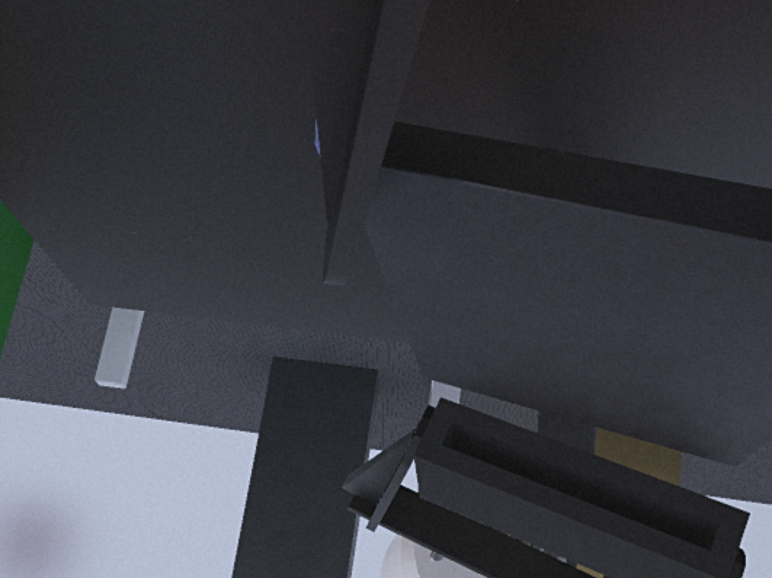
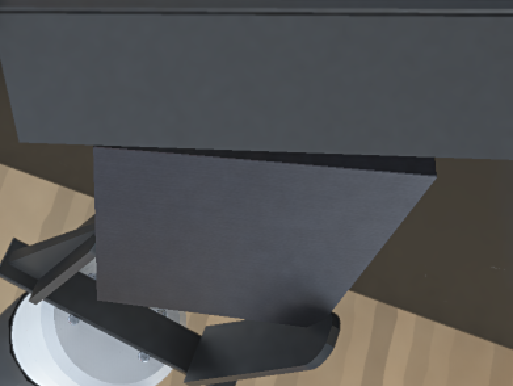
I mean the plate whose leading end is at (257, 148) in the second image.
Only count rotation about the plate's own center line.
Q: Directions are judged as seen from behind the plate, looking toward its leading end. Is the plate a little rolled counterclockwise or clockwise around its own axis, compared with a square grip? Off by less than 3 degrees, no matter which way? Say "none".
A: Clockwise
